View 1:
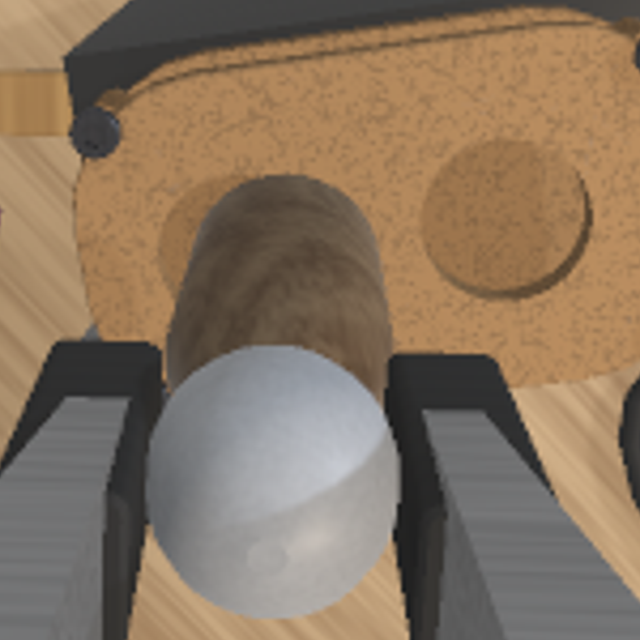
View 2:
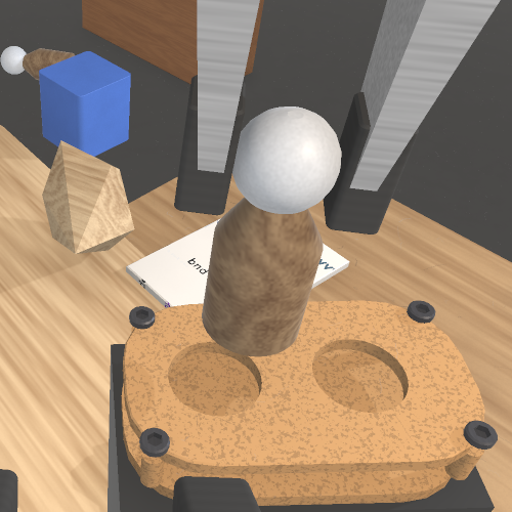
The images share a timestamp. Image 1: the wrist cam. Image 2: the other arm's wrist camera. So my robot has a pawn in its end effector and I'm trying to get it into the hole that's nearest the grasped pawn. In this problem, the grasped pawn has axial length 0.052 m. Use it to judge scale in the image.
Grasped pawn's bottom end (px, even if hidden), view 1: (285, 262)
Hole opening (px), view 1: (241, 255)
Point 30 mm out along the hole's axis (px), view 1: (222, 363)
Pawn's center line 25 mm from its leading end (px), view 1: (279, 364)
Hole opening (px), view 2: (214, 377)
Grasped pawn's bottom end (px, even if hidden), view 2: (249, 321)
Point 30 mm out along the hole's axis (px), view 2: (231, 286)
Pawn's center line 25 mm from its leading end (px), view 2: (268, 236)
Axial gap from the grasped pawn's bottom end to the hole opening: 14.8 mm
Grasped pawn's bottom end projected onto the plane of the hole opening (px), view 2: (240, 363)
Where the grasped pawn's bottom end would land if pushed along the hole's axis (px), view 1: (288, 218)

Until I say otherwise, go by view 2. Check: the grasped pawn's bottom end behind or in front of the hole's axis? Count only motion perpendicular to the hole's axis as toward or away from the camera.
Behind

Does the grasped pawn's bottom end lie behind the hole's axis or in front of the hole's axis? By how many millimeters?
5.9 mm behind

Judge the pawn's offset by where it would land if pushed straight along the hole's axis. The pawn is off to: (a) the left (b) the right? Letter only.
b

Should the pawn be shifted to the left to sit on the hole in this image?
Yes

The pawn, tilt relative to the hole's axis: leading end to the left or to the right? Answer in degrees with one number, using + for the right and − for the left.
0.0
